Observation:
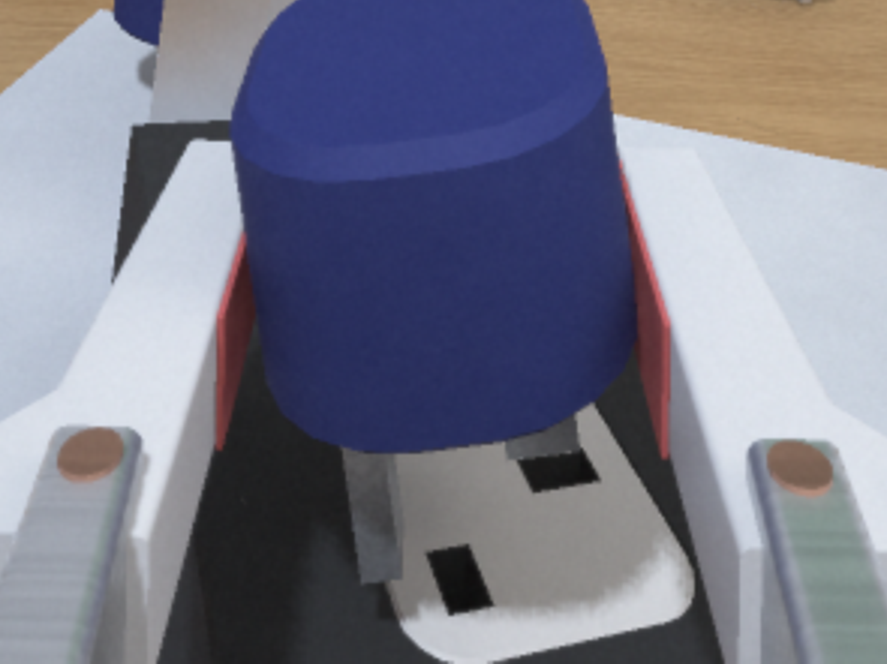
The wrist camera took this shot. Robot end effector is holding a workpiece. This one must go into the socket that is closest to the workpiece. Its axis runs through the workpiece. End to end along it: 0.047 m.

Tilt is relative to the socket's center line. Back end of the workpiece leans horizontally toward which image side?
Left
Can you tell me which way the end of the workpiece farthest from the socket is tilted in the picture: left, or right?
Left
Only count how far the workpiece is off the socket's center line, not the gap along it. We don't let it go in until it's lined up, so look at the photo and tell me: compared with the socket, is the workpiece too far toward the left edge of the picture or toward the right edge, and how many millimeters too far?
Toward the left edge, 3.3 mm
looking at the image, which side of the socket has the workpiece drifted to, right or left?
left
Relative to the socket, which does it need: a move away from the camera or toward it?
away
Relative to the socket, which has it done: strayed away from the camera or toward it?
toward
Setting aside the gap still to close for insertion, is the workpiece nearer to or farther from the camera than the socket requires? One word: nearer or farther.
nearer
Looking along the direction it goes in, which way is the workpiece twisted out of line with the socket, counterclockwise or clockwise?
It's twisted 20° clockwise out of line.
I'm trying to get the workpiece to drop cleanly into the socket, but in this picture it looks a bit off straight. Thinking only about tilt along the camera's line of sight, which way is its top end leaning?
Toward the camera
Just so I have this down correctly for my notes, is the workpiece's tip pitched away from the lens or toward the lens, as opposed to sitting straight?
Away
